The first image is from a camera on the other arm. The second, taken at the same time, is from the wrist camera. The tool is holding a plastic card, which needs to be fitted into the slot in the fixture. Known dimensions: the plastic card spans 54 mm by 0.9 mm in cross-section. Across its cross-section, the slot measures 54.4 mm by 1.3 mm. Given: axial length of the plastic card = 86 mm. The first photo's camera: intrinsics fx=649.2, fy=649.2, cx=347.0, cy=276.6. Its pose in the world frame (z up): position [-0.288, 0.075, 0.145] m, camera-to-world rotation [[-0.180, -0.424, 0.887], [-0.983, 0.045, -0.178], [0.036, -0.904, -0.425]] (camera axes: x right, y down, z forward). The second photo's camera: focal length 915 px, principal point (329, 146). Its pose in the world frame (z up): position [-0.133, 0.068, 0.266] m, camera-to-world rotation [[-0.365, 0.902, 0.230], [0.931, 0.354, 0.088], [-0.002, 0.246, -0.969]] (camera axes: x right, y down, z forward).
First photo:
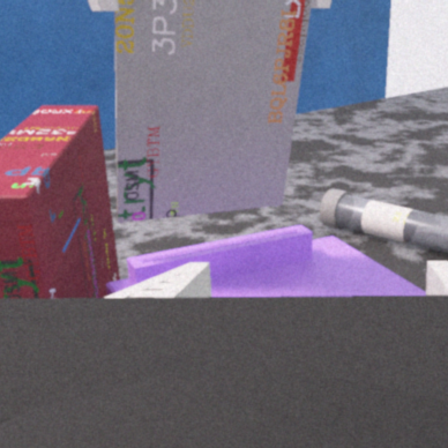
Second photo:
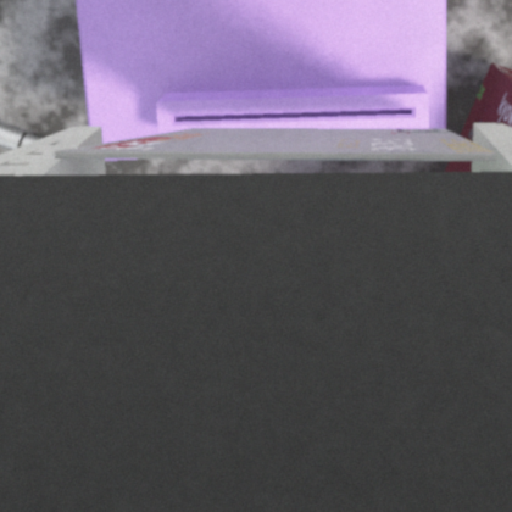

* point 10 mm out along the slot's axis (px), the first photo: (223, 215)
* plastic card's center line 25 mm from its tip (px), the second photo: (309, 135)
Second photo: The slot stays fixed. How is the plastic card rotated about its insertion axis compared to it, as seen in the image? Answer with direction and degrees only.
clockwise 2 degrees
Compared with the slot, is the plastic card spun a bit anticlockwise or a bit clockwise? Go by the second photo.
clockwise
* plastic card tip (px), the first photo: (205, 213)
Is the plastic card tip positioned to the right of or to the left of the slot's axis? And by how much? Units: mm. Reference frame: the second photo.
6 mm right
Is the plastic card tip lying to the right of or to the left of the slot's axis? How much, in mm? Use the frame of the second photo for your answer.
6 mm right
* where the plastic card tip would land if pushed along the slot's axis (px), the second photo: (319, 118)
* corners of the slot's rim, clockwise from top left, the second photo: (178, 116), (407, 109), (407, 115), (178, 122)
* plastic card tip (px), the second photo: (318, 130)
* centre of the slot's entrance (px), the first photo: (225, 244)
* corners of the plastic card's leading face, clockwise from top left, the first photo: (121, 221), (277, 204), (278, 205), (122, 222)
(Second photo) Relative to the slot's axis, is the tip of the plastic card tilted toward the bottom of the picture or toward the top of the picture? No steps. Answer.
down
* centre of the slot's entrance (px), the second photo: (292, 116)
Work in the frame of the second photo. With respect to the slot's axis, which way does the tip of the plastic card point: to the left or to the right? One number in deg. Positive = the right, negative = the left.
3
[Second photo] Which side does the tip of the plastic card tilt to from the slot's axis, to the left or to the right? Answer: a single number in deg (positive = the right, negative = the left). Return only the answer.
3
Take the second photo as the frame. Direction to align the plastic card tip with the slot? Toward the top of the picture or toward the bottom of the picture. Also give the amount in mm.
1 mm up
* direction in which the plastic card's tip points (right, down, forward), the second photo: [0.05, -0.05, 1.00]
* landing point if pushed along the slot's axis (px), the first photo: (207, 247)
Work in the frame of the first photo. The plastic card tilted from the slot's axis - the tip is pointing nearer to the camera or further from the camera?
further
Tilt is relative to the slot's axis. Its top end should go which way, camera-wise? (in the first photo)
Away from the camera.
